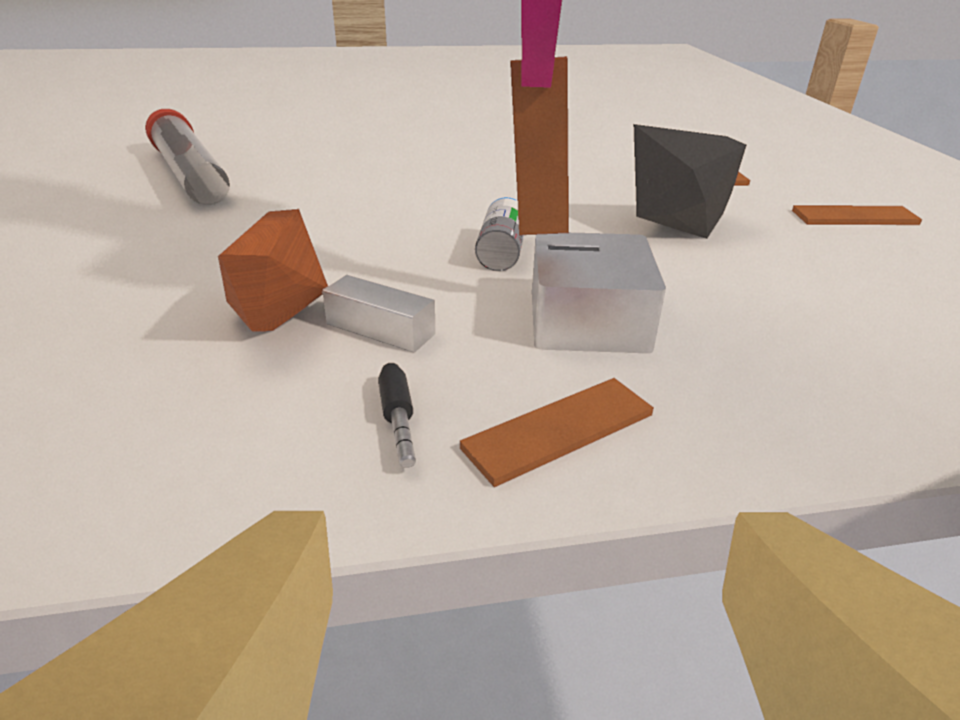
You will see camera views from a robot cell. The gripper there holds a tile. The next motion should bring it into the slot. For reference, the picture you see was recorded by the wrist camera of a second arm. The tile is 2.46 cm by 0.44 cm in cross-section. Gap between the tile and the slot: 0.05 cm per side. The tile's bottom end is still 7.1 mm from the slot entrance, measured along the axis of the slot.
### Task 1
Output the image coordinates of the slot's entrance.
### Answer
(573, 247)
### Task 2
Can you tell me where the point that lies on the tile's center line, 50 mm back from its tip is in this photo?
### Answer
(540, 129)
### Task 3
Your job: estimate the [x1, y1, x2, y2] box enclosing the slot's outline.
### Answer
[547, 244, 599, 251]
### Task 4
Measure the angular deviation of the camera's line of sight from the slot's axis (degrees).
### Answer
65.2°
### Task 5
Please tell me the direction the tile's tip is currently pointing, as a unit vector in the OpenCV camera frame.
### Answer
[0.08, 0.83, 0.55]
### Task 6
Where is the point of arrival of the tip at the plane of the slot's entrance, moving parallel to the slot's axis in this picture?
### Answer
(542, 246)
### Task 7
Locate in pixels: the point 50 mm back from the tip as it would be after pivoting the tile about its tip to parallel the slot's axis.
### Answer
(551, 129)
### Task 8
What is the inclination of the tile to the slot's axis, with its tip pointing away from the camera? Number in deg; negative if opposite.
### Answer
-0.2
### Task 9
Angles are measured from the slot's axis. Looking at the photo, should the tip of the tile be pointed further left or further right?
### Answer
It should be pointed further left.
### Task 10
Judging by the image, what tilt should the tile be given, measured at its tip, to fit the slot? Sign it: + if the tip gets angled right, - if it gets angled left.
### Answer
-5.7°
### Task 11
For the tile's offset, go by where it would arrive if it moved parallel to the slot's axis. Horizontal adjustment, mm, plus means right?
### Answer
15 mm
